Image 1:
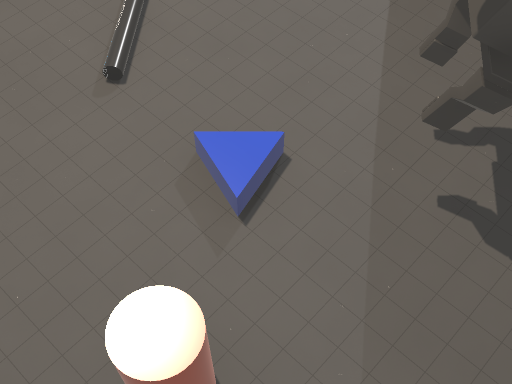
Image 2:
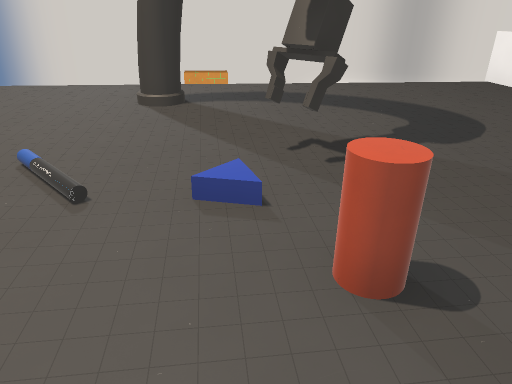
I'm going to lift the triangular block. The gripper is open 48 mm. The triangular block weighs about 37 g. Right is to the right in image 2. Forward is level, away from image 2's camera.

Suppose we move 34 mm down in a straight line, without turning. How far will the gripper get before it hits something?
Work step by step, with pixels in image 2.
Path of the gripper's tip: [290, 104] to [288, 133]
Height above the table: 61 mm to 27 mm
Nothing is in the way.
Answer: All the way
